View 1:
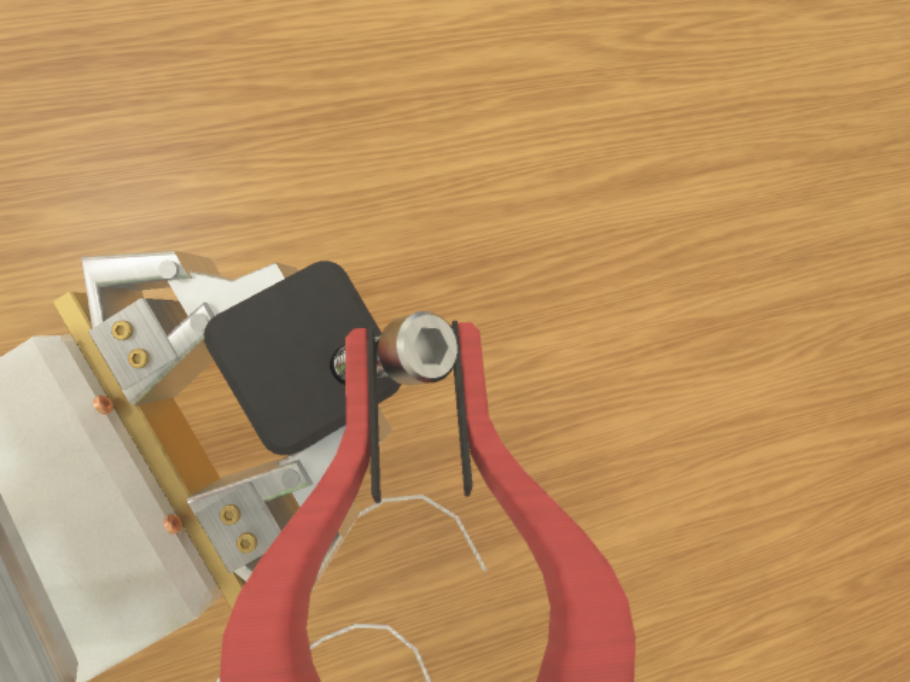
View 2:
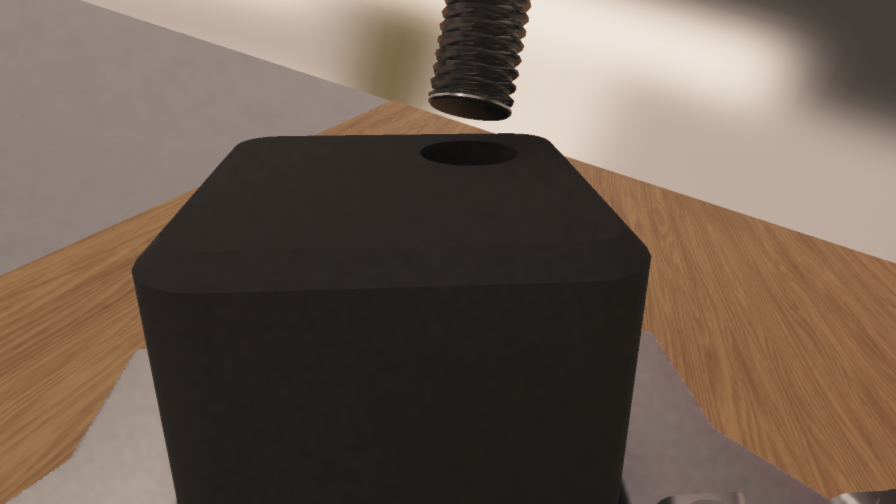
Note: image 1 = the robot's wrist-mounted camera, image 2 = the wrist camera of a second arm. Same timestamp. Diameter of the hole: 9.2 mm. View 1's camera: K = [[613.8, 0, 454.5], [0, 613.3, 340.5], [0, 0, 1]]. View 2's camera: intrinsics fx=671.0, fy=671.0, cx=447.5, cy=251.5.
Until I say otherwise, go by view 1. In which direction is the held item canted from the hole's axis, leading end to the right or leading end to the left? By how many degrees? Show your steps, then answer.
Leading end at [350, 363]
30 mm back along its center line: [426, 347]
If it were straight, that would be at [349, 350]
The difference has a component of 78.0 px to the right
At about 6.0 px/mm, that's 78.0 / 6.0 = 13.0 mm
Its rear end leans asin(13.0 / 30) = 26° that way, so its leading end points to the left
Answer: 26 degrees left

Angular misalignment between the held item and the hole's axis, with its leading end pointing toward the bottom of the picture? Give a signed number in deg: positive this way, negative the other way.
2
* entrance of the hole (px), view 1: [351, 364]
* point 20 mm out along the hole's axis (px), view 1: [350, 357]
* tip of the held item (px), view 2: [469, 110]
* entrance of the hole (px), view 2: [468, 152]
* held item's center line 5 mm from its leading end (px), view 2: [478, 56]
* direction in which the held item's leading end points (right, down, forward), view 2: [-0.17, 0.99, -0.02]
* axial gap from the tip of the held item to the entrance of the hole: 3.9 mm
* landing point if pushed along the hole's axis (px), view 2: [468, 152]
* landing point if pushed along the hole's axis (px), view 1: [350, 365]

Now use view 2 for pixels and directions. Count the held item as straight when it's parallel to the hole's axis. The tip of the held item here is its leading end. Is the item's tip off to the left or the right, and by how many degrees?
The left, 9°

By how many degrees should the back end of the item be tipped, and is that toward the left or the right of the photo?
9°, toward the left.
